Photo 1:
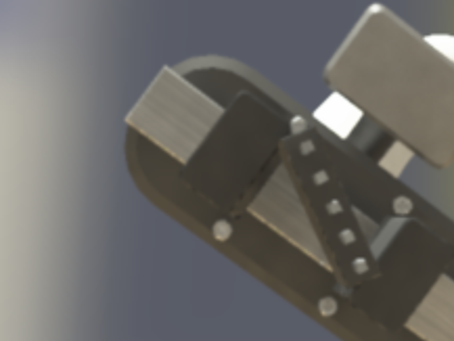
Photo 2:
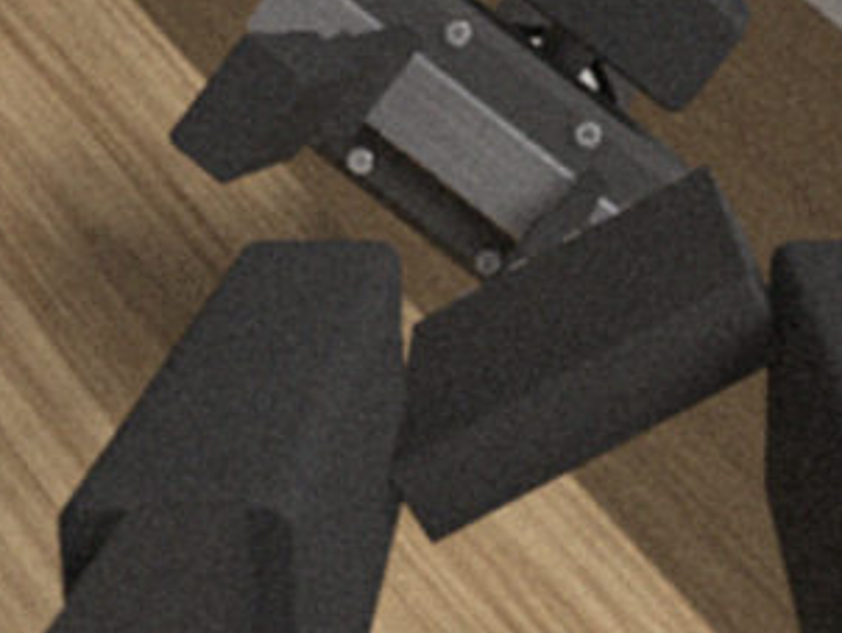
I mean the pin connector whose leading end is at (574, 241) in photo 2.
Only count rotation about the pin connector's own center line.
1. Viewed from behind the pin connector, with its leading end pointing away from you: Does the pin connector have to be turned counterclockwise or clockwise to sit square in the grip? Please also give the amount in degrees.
29° clockwise
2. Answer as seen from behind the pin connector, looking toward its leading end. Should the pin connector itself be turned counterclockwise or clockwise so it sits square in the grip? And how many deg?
29° clockwise
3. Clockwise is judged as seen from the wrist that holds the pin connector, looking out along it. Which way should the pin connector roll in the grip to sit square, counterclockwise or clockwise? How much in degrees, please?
29° clockwise
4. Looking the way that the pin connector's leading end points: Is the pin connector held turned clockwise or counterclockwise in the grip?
counterclockwise
